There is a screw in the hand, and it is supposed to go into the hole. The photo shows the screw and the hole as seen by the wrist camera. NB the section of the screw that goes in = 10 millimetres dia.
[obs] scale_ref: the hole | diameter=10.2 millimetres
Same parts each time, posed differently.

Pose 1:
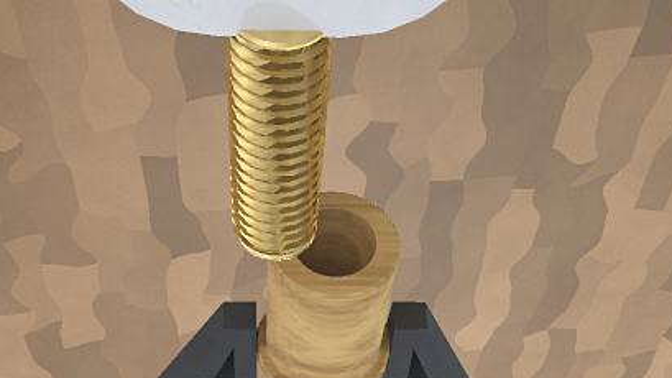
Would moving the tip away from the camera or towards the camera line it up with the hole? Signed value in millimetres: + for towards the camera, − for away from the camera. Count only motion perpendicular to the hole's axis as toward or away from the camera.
-1.6
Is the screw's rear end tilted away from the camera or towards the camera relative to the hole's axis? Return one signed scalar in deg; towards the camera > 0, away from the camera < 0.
0.1
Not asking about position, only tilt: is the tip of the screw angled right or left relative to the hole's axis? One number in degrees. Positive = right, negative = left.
0.0
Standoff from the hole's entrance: 3.8 mm

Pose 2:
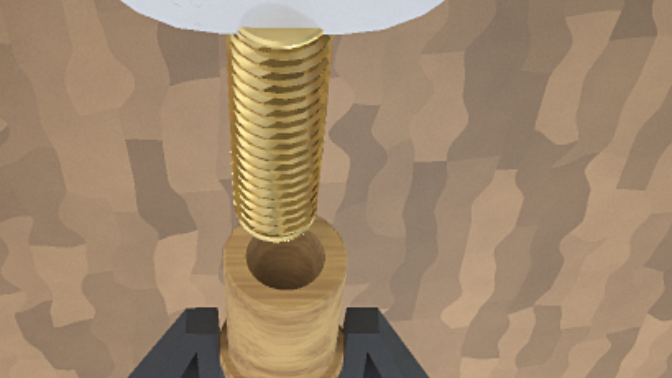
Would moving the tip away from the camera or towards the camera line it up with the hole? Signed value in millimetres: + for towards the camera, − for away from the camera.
-1.2
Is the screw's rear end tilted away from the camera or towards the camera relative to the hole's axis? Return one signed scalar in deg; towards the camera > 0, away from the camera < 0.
2.5
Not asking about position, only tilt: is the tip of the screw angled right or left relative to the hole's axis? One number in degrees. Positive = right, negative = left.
0.0
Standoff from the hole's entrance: 11.1 mm

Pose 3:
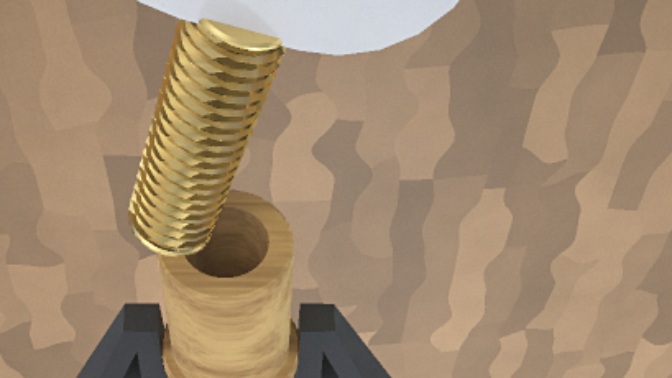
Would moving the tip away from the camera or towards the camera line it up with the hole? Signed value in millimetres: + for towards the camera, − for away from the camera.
1.3
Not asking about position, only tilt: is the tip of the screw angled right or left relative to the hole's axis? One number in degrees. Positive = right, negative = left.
-17.1
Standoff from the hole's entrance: 2.3 mm

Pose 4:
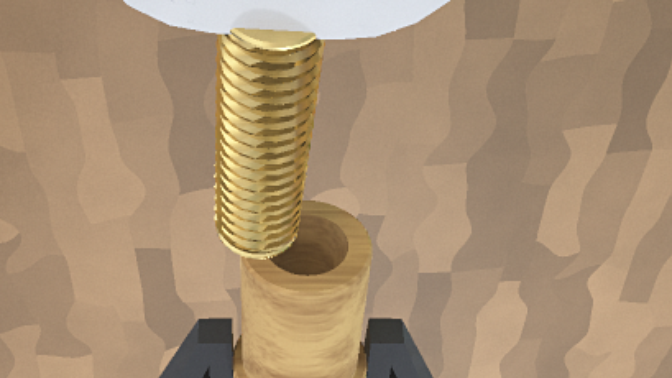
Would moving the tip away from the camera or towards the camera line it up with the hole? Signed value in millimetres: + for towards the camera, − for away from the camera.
-1.5
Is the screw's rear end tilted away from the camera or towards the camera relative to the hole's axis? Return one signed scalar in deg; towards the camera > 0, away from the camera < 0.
7.7
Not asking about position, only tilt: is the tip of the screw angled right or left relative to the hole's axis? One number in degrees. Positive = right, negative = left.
-3.2
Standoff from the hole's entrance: 4.1 mm

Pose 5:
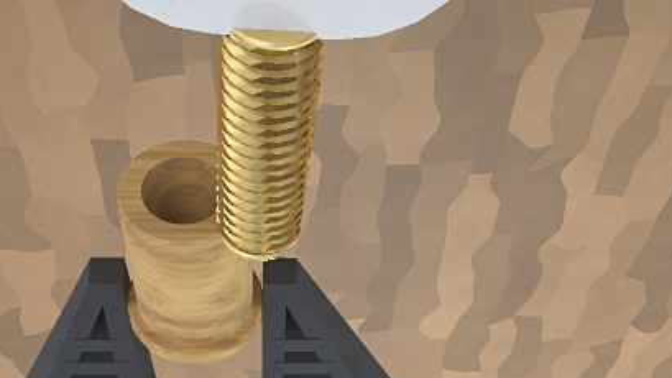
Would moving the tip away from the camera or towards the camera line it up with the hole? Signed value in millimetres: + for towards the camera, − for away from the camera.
-6.4
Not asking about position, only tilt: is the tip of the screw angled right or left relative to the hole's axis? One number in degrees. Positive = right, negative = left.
-2.6
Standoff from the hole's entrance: 0.4 mm

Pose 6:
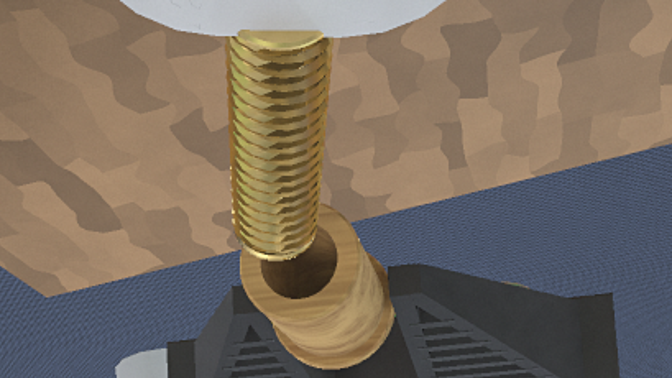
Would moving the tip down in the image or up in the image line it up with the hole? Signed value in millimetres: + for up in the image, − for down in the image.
0.0
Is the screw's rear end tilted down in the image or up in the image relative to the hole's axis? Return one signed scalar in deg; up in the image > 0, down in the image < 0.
19.3
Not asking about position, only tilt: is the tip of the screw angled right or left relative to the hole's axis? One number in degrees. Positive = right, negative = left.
-14.3
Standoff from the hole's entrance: 12.2 mm

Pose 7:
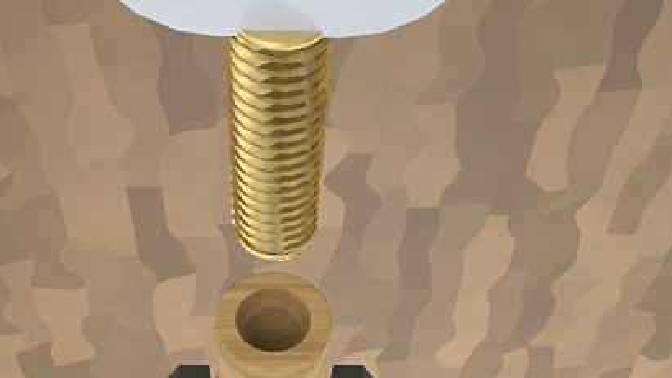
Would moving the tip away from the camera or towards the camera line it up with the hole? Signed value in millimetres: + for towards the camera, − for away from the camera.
0.0
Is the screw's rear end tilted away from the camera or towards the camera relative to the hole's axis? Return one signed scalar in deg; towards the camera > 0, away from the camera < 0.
0.0
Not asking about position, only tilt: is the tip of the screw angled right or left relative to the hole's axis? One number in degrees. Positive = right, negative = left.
0.0
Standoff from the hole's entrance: 19.0 mm

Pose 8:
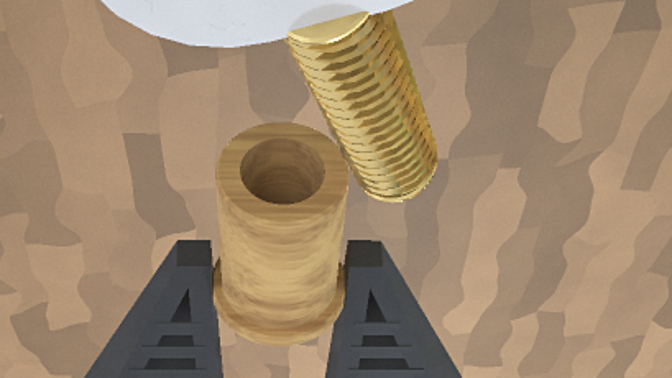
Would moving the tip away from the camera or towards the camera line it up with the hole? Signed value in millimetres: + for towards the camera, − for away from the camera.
-0.2
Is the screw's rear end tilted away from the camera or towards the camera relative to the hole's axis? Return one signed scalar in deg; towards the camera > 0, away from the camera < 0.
14.1
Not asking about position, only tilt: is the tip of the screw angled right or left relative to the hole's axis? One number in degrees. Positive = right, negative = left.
18.7
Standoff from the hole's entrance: 3.0 mm
